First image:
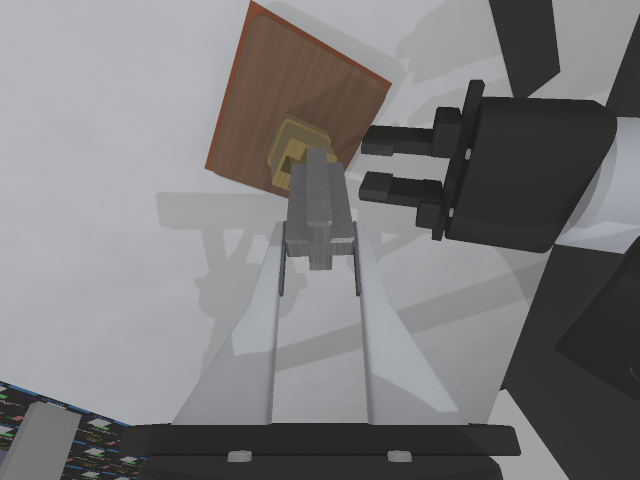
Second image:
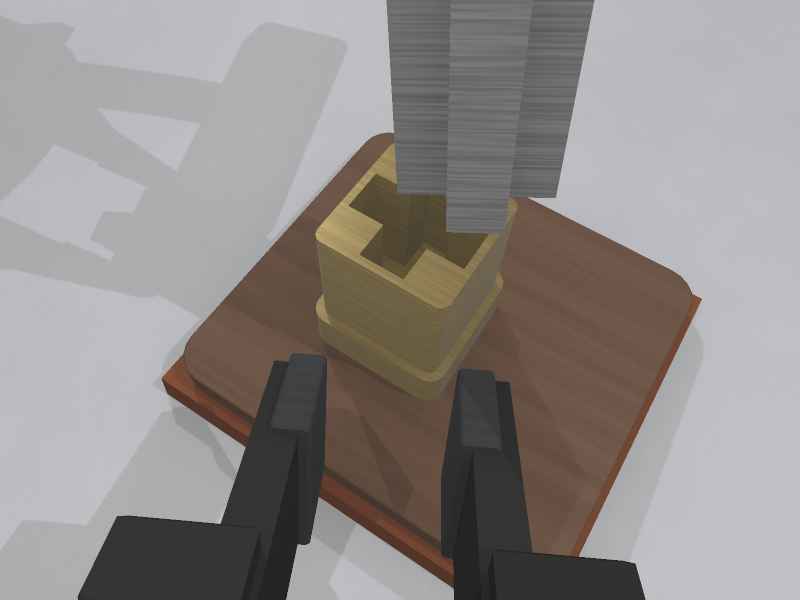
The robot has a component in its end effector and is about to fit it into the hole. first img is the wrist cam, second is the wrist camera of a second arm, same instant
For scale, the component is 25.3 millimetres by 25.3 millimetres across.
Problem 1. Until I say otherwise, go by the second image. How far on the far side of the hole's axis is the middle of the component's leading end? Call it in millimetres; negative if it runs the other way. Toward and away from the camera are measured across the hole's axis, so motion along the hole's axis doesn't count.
-4.3
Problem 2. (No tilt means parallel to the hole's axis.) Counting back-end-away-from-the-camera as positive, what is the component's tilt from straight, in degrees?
8 degrees
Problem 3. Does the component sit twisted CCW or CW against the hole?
It sits twisted 28° CCW.
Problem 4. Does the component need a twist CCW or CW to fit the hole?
It needs a 28° twist CW.
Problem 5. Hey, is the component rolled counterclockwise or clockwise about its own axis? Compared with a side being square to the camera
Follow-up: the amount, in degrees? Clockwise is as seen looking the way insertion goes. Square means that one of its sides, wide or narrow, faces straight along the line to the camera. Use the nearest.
counterclockwise, 2 degrees
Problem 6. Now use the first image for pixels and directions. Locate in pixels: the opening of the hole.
[304, 171]
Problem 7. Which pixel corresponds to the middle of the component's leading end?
[317, 169]
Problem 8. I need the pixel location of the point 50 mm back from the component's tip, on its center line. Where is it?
[319, 236]
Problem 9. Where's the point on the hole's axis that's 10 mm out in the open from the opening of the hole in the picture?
[306, 179]
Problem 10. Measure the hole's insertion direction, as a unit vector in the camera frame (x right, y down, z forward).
[-0.16, -0.61, 0.77]
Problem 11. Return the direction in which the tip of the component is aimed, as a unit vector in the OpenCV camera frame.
[-0.03, -0.69, 0.72]
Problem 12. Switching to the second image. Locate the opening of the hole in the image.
[418, 219]
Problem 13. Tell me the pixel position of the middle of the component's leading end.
[475, 182]
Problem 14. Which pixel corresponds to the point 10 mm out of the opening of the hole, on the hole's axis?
[421, 186]
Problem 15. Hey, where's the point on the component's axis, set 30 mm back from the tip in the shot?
[487, 10]
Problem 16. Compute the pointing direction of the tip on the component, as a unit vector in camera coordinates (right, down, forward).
[0.04, 0.61, 0.79]
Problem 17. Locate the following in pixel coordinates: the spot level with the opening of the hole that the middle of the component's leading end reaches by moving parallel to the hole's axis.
[463, 244]
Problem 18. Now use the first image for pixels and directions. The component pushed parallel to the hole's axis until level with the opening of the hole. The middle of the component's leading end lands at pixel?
[312, 155]
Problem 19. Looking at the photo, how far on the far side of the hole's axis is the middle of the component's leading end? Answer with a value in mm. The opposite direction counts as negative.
-7.5
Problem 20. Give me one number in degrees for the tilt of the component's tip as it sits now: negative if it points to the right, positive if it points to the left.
-9°
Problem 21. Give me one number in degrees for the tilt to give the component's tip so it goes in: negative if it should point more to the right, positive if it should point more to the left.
+9°
